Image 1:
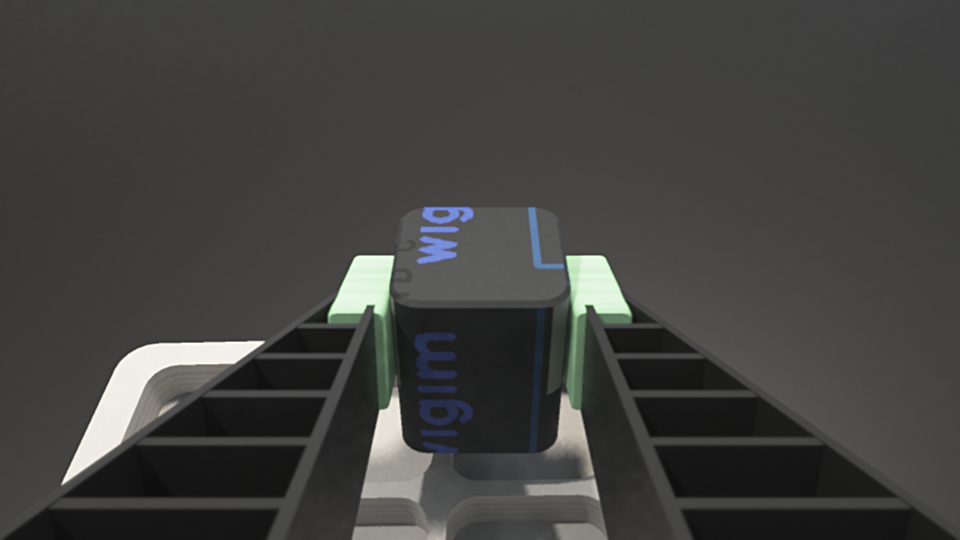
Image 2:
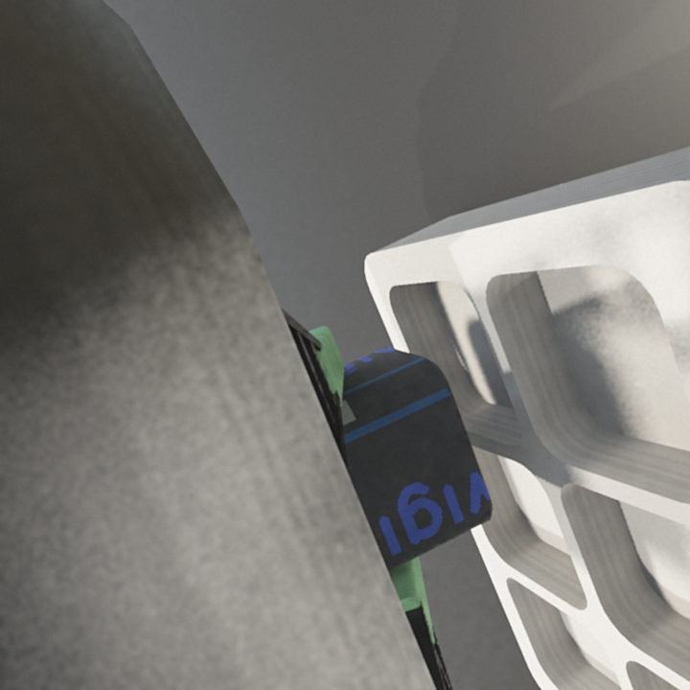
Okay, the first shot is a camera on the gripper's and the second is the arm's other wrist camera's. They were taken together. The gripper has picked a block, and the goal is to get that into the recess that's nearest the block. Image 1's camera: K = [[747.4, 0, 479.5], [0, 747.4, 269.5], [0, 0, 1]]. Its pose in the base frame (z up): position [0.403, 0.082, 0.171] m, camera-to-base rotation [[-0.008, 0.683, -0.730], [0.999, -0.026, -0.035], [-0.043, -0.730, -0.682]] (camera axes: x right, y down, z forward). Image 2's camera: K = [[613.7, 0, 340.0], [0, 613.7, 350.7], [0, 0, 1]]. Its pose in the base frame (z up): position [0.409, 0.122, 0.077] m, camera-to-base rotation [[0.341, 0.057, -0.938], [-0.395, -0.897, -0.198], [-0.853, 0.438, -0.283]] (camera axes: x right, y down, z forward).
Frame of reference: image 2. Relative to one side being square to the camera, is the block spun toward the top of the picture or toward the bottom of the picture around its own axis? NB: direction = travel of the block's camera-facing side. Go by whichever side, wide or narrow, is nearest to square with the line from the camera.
down
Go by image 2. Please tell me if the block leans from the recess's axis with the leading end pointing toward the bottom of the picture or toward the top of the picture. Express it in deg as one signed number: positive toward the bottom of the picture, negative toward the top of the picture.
5
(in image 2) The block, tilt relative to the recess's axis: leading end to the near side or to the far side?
near side
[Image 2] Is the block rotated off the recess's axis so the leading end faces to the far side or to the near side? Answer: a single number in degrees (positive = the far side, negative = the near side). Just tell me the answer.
-6
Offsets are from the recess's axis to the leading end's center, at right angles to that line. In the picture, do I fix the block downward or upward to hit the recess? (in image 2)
Fix it upward in the picture.
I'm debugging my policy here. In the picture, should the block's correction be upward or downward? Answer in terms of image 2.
Upward
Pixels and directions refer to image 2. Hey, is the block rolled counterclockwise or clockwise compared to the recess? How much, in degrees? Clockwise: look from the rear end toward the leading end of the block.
1° counterclockwise
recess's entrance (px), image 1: (525, 414)
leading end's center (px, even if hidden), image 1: (480, 398)
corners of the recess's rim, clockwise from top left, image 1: (453, 358), (591, 355), (608, 478), (448, 481)
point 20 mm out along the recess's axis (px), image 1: (524, 360)
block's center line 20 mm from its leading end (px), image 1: (480, 332)
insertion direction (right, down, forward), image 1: [0.04, 0.73, 0.68]
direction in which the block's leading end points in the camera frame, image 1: [0.00, 0.81, 0.59]
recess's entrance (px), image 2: (448, 361)
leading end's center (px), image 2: (437, 425)
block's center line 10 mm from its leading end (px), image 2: (394, 445)
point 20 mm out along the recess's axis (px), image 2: (368, 405)
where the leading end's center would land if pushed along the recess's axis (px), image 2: (470, 405)
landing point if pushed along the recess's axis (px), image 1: (481, 420)
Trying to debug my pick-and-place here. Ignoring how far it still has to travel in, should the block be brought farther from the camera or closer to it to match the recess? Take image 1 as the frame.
Farther
